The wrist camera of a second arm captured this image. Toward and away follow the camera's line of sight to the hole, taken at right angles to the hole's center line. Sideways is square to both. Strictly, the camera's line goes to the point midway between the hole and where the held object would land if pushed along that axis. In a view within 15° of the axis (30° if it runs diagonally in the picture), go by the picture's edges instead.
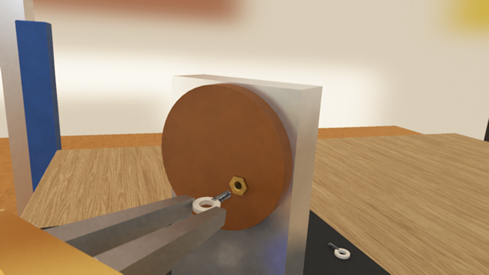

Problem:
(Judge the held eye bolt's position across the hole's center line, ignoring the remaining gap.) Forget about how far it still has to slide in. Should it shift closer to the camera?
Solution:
Yes
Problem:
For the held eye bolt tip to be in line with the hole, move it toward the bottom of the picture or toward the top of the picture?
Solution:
Up
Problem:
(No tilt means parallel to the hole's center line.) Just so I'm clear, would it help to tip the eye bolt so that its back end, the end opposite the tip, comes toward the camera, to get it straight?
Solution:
Yes
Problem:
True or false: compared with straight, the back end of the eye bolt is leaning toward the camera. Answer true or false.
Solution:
false
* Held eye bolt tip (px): (228, 193)
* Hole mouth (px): (237, 185)
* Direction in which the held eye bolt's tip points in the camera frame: [0.61, -0.24, 0.76]
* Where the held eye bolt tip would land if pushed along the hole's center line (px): (236, 189)
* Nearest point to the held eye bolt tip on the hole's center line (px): (229, 190)
